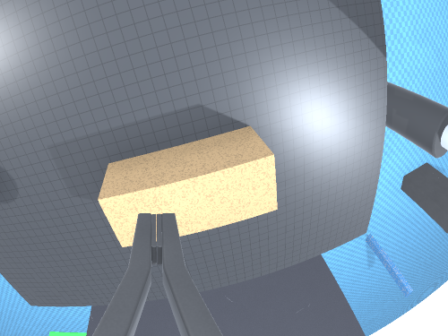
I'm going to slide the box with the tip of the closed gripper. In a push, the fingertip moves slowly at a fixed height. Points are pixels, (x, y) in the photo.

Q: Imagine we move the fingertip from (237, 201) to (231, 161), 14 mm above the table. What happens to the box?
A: It slides, and turns counterclockwise by about 25° (seen from above).
